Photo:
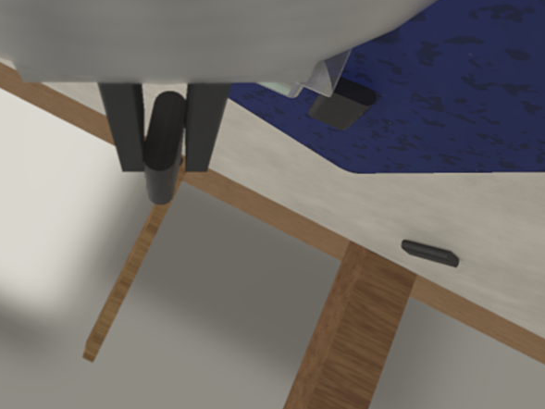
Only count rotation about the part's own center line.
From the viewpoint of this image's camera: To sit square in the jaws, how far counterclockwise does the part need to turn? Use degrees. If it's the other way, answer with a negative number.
11

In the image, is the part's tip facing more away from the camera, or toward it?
away

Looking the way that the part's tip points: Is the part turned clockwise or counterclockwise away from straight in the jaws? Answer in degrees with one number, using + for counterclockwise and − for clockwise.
-11

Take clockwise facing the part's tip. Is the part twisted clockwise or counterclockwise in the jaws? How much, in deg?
counterclockwise, 11 deg
